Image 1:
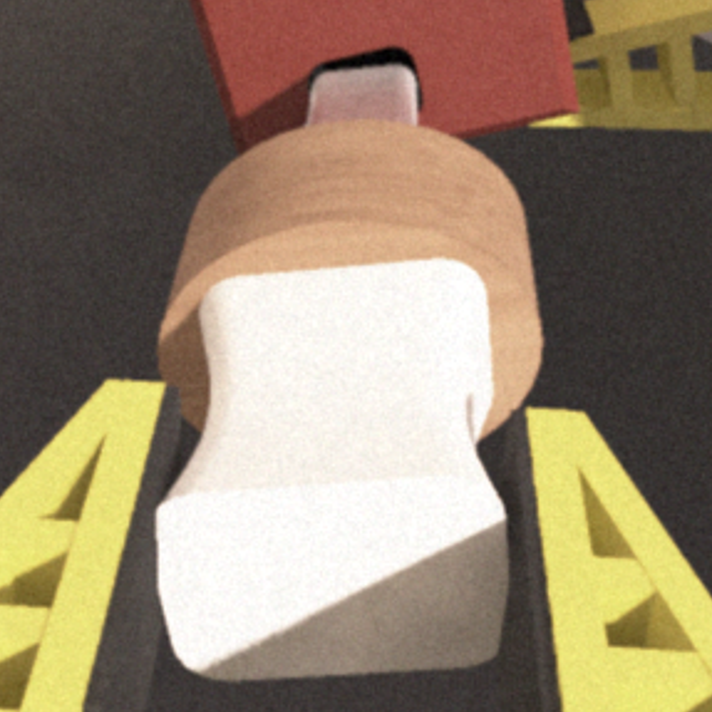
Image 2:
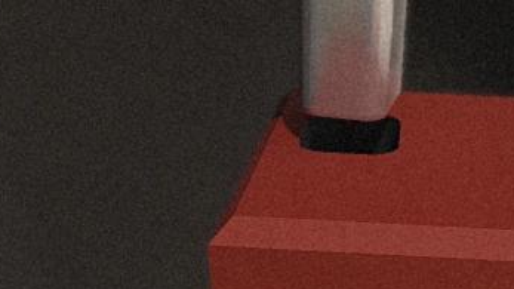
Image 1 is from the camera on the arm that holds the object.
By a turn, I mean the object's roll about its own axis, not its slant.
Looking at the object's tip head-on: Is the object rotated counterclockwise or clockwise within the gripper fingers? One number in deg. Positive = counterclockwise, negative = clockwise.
-10
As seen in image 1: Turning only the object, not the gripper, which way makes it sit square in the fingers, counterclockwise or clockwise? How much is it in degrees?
10° clockwise
